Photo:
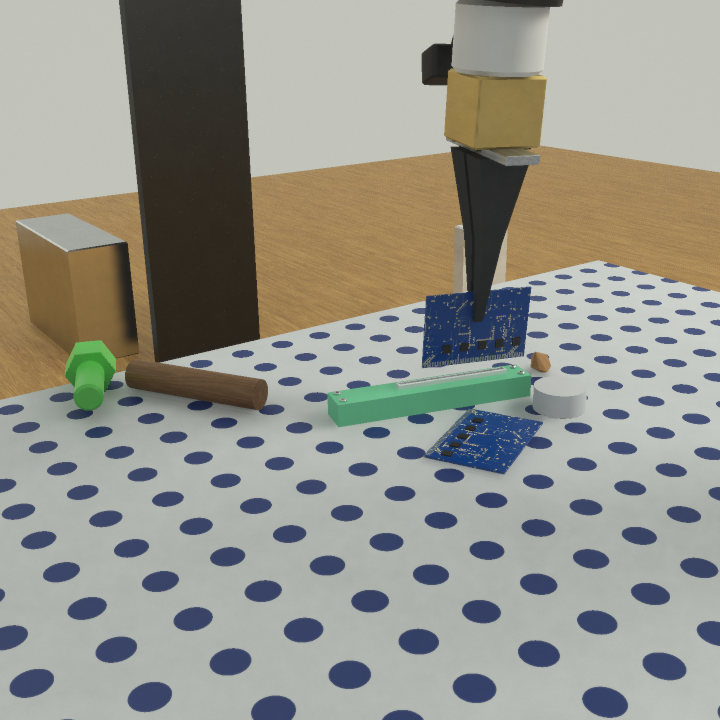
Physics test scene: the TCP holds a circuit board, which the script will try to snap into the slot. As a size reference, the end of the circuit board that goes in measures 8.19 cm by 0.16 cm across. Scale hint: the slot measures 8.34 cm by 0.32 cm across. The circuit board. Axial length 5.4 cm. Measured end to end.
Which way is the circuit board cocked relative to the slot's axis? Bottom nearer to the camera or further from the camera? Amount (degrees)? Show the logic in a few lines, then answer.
If it were straight, the circuit board would be seen about 69° from end-on
It's seen about 67° from end-on
Its back end leans 69 - 67 = 2° nearer to the camera, so its bottom points further from the camera
Answer: 2 deg further
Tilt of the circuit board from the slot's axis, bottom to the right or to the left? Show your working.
Bottom at [473, 361]
20 mm back along its center line: [475, 336]
If it were straight, that would be at [474, 336]
The difference has a component of 1.4 px to the right
At about 1.4 px/mm, that's 1.4 / 1.4 = 1.0 mm
Its back end leans asin(1.0 / 20) = 3° that way, so its bottom points to the left
Answer: left
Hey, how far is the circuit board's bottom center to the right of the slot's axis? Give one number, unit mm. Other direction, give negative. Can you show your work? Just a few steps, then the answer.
Bottom at [473, 361], slot at [452, 375]
Gap along the axis ≈ 8.6 mm
Pushed straight in, it lands at [473, 372]
Its miss has a component of 21.0 px to the right
Scale that way ≈ 1.38 px/mm
Offset = 21.0 / 1.38 = 15.2 mm
Answer: 15.2
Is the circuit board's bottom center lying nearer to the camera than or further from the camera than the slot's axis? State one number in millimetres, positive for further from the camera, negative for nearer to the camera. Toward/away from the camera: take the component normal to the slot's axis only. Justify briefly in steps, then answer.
Bottom at [473, 361], slot at [452, 375]
Gap along the axis ≈ 8.6 mm
Pushed straight in, it lands at [473, 372]
Its miss has a component of 3.6 px further from the camera
Scale that way ≈ 0.51 px/mm
Offset = 3.6 / 0.51 = 7.1 mm
Answer: 7.1
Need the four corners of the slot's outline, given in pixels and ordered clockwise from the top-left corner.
[398, 383], [501, 367], [503, 368], [400, 384]
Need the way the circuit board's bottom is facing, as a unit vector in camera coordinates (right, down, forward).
[-0.03, 0.92, 0.40]
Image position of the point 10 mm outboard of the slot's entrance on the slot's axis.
[452, 363]
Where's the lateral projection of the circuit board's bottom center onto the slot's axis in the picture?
[452, 364]
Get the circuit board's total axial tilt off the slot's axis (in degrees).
3
